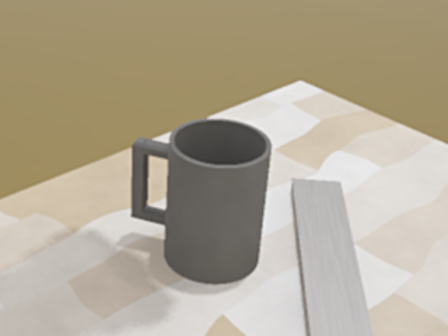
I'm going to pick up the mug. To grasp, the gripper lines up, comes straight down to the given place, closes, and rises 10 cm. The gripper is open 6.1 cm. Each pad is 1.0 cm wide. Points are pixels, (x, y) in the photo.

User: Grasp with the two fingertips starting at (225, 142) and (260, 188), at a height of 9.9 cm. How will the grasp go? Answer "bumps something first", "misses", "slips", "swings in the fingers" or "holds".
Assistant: misses
